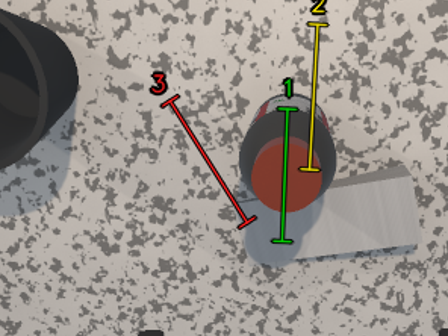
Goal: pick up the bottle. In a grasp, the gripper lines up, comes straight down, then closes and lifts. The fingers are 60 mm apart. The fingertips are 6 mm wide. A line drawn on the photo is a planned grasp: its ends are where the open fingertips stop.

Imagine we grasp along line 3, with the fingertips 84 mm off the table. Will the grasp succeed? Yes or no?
No
